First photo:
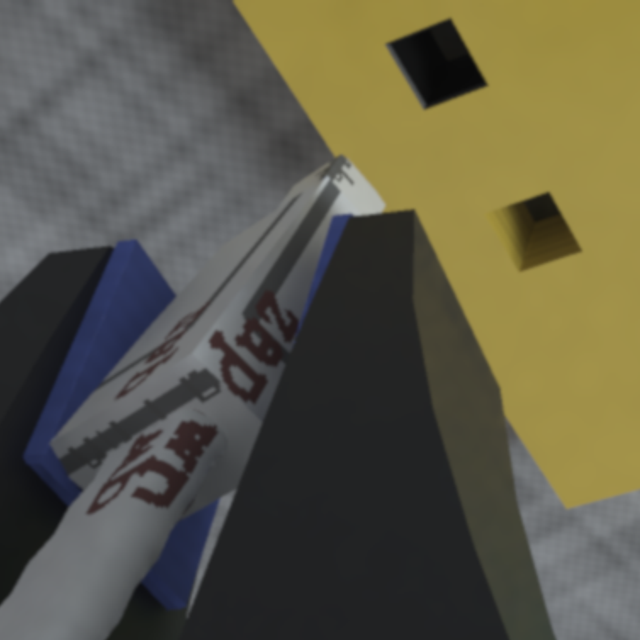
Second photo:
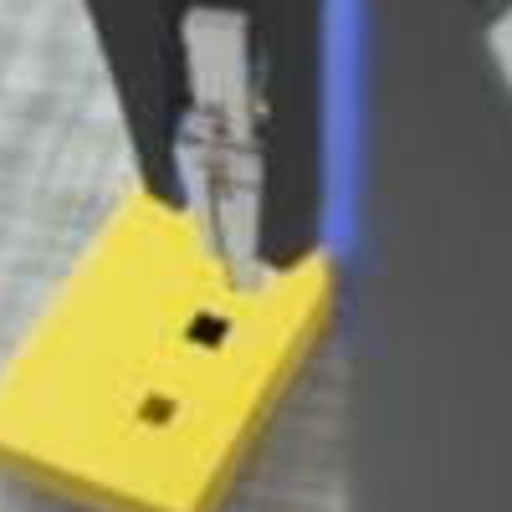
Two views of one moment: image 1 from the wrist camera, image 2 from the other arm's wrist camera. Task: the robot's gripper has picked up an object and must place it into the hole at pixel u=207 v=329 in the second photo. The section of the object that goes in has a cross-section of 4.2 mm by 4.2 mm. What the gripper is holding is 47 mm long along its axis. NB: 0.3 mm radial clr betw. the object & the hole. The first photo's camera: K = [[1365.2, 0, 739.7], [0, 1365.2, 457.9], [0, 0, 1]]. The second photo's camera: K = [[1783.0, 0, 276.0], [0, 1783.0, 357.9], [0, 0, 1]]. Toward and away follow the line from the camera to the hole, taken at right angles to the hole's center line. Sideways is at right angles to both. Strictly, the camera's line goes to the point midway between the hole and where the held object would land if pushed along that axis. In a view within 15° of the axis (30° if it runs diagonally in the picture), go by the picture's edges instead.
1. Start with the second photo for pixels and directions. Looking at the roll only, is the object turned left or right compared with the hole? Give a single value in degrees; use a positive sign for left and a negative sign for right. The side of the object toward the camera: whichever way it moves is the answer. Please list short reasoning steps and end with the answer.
Across its tip, its midline runs from (239, 284) to (259, 287)
Matched to the hole, that would run from (240, 283) to (259, 289)
So it's rolled about 11° right
Final answer: -11
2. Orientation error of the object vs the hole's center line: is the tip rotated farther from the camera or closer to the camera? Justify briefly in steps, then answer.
If it were straight, the object would be seen about 40° from end-on
It's seen about 37° from end-on
Its back end leans 40 - 37 = 3° closer to the camera, so its tip points farther from the camera
Final answer: farther
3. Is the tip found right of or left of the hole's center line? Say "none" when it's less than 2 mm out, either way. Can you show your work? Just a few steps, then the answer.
Tip at (249, 286), hole at (207, 329)
Gap along the axis ≈ 9.5 mm
Pushed straight in, it lands at (252, 332)
Its miss has a component of 44.9 px right
Scale that way ≈ 7.56 px/mm
Offset = 44.9 / 7.56 = 5.9 mm
Final answer: right
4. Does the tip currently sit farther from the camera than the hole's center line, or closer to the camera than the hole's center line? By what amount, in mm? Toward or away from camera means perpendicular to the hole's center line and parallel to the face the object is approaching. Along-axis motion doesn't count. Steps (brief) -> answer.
The second photo: tip at (249, 286), hole at (207, 329)
The first photo: tip at (347, 184), hole at (437, 65)
Let g be the gap along the axis, d the offset away from the second photo's camera, and s the offset to the right in the second photo
s ≈ 5.9 mm
In the second photo it looks 5.0 mm out along the axis: 0.62 g + 0.78 d - 0.02 s = 5.0
In the first photo it looks -1.6 mm across the axis (right is positive): 1.0 d - 0.09 s = -1.6
Solving: g = 9.6 mm, d = -1.1 mm
Final answer: 1.1 mm closer
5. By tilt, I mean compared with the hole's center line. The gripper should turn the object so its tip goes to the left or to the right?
So the tip goes to the left.
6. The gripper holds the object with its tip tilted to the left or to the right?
The tip is tilted to the right.
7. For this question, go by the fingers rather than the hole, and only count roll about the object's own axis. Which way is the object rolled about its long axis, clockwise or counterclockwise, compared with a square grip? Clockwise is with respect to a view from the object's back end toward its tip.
counterclockwise
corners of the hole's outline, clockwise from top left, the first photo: (388, 45), (449, 21), (484, 84), (425, 106)
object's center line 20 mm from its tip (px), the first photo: (236, 348)
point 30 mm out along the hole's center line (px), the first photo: (309, 314)
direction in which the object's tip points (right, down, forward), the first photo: [0.08, -0.61, 0.79]
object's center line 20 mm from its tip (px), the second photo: (236, 185)
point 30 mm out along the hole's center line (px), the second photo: (192, 173)
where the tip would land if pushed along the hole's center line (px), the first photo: (383, 117)
